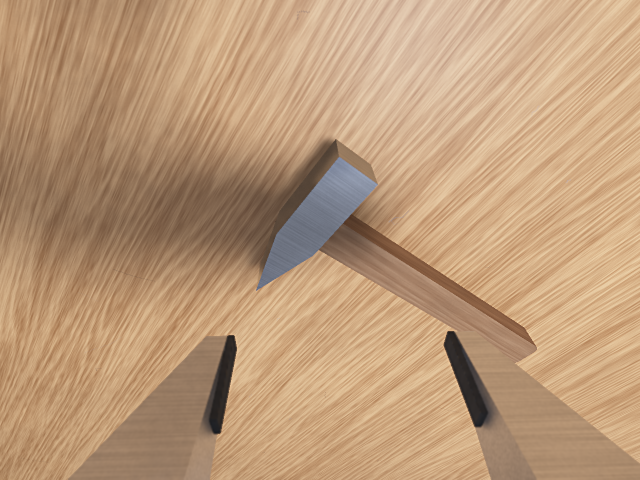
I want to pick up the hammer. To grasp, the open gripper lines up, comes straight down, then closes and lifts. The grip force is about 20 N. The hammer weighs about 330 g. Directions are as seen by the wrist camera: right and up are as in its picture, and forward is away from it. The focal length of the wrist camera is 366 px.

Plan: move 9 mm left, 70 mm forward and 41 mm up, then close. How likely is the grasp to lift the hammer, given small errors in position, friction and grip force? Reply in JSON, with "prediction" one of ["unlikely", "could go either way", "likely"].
{"prediction": "could go either way"}

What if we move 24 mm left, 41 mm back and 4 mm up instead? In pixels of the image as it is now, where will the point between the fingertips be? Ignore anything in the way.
[245, 371]
